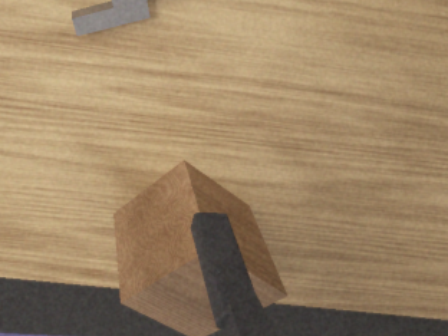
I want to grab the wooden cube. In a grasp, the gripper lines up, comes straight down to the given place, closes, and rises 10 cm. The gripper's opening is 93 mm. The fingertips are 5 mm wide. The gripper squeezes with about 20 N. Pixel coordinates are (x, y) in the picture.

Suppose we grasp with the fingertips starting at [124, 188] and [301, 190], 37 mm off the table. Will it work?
No.
